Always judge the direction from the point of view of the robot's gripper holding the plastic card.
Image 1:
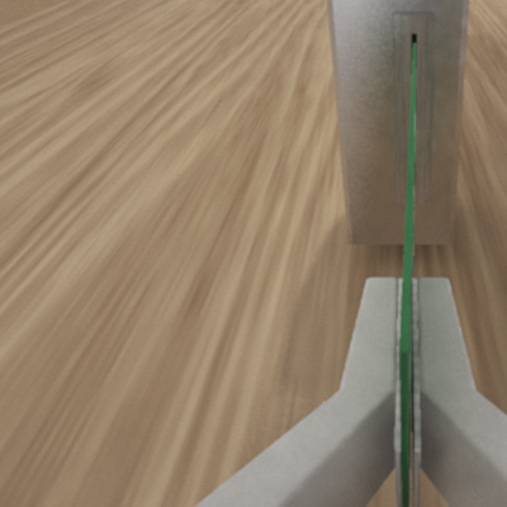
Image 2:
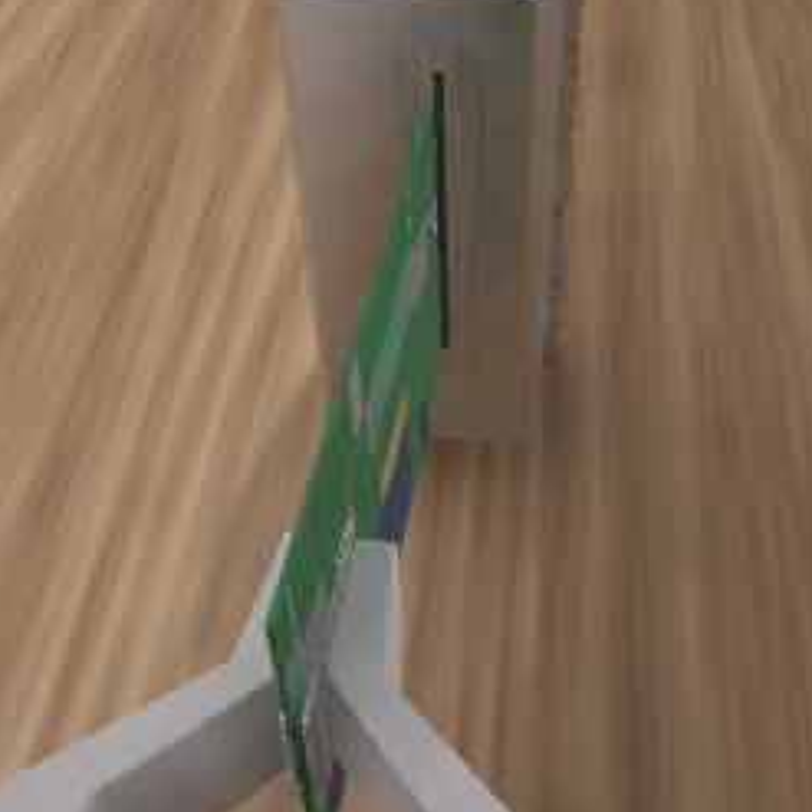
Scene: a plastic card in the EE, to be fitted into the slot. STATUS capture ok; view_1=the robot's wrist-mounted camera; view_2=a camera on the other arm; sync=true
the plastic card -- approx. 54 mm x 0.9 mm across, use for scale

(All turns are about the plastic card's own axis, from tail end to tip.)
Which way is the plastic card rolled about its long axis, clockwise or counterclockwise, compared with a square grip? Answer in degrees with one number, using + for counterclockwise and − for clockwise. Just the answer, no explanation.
0
